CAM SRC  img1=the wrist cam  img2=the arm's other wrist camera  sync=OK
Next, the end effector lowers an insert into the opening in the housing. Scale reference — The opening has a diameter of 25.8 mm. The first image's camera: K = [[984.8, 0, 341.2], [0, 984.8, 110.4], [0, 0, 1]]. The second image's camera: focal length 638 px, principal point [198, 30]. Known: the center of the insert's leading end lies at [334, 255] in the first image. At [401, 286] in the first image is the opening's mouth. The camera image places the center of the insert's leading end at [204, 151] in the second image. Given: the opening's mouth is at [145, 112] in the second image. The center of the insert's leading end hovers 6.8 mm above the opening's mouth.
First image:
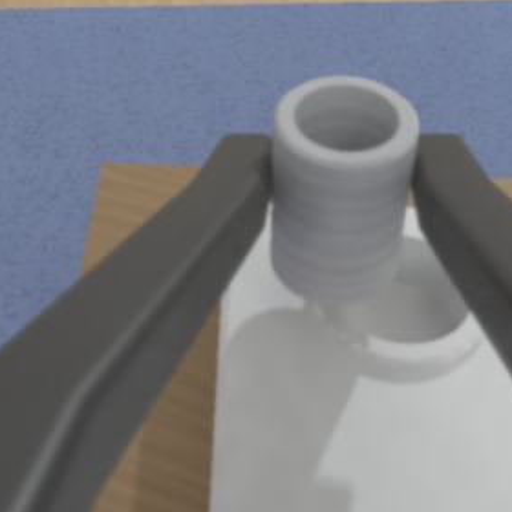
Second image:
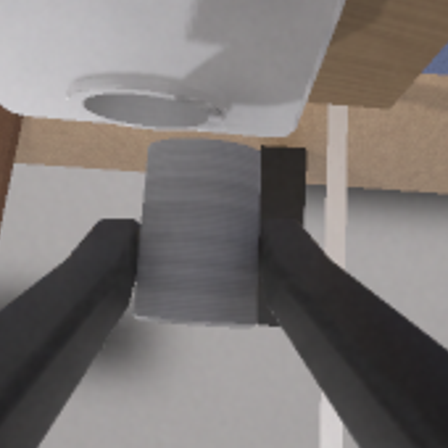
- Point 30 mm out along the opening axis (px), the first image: [427, 159]
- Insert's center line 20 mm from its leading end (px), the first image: [342, 169]
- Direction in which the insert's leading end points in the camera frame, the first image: [-0.07, 0.78, 0.62]
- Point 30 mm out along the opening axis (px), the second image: [124, 269]
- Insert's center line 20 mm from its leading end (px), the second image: [197, 258]
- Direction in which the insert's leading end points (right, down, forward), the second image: [0.07, -0.92, 0.38]
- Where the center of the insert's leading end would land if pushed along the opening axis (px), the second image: [207, 118]
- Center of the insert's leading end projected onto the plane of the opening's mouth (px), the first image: [330, 282]
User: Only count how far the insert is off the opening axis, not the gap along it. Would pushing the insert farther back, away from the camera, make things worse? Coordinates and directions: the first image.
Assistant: No
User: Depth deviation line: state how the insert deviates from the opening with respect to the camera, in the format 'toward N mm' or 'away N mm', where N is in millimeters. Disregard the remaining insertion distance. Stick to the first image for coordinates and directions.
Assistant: toward 2.0 mm
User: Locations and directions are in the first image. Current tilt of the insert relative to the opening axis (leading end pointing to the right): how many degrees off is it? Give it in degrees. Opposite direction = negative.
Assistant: 2
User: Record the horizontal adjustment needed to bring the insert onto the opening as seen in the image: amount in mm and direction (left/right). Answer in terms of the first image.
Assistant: 12.5 mm right
